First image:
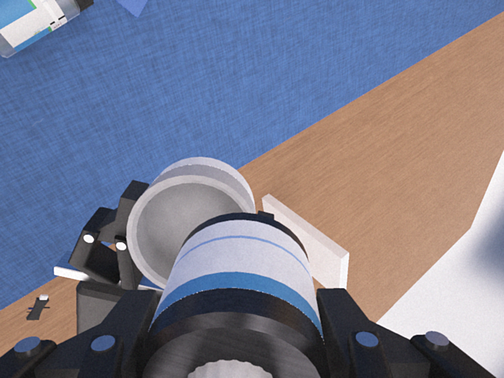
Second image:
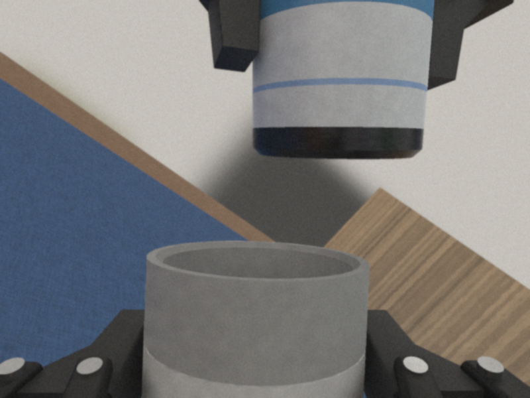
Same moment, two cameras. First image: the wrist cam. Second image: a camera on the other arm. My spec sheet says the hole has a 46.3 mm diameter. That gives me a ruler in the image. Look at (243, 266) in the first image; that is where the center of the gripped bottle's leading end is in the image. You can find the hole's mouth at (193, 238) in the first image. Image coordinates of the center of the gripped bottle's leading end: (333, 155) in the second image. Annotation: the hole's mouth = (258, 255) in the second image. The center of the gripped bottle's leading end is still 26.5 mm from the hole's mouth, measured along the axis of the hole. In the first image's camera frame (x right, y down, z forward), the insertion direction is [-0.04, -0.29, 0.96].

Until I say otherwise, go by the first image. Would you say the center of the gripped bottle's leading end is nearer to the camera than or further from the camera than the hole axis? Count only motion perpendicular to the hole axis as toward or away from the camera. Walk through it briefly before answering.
The first image: leading end at (243, 266), hole at (193, 238)
The second image: leading end at (333, 155), hole at (258, 255)
Let g be the gap along the axis, d the offset away from the first image's camera, and s the offset to the right in the first image
s ≈ 19.6 mm
In the first image it looks 4.7 mm out along the axis: 0.43 g + 0.89 d - 0.14 s = 4.7
In the second image it looks 27.3 mm out along the axis: 0.99 g - 0.17 d + 0.02 s = 27.3
Solving: g = 26.4 mm, d = -4.4 mm
Final answer: nearer
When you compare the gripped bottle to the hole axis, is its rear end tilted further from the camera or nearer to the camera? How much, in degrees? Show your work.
If it were straight, the gripped bottle would be seen about 29° from end-on
It's seen about 37° from end-on
Its rear end leans 37 - 29 = 8° further from the camera, so its leading end points nearer to the camera
Final answer: 8° further
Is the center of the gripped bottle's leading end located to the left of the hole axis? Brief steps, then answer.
Leading end at (243, 266), hole at (193, 238)
Gap along the axis ≈ 26.5 mm
Pushed straight in, it lands at (242, 234)
Its miss has a component of 48.4 px to the right
Scale that way ≈ 2.47 px/mm
Offset = 48.4 / 2.47 = 19.6 mm
Final answer: no
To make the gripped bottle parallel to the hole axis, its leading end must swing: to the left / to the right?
left
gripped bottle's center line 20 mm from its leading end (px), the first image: (239, 310)
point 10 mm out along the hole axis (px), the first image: (189, 249)
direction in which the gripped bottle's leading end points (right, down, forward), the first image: [0.03, -0.41, 0.91]
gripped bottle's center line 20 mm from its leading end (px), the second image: (336, 77)
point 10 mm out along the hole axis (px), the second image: (260, 215)
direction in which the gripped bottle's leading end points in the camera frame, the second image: [-0.01, 0.99, 0.16]
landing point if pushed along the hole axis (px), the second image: (329, 253)
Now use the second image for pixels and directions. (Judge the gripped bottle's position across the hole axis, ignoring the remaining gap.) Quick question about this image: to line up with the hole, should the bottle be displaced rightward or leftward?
It should be displaced leftward.
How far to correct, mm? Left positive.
18.2 mm
